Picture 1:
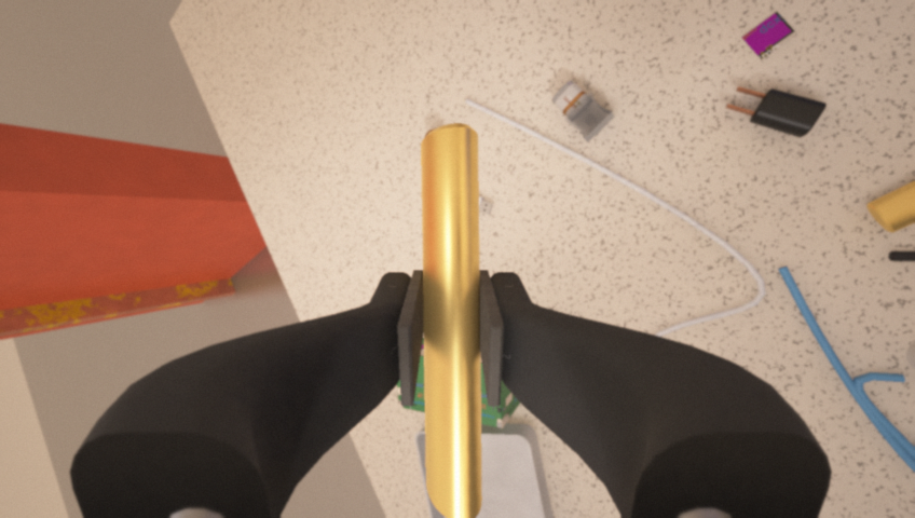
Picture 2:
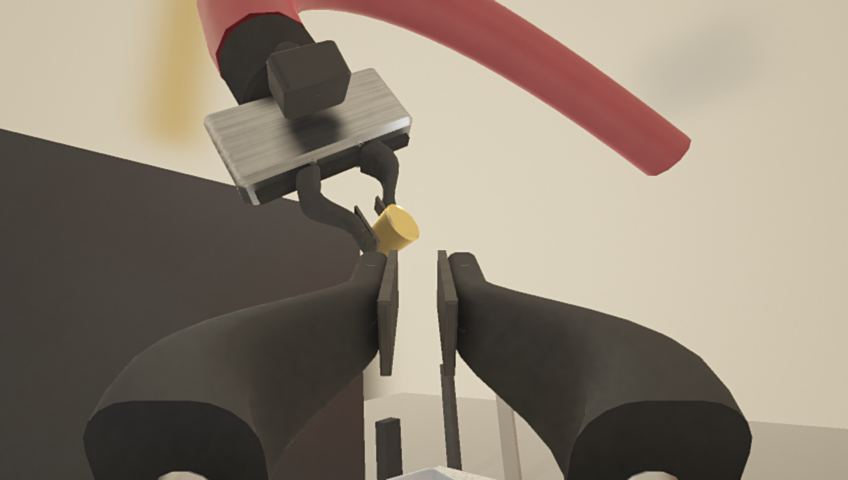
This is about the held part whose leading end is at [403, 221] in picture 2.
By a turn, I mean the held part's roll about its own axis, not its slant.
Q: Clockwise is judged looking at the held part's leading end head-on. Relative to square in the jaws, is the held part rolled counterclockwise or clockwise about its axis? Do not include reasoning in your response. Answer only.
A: Counterclockwise
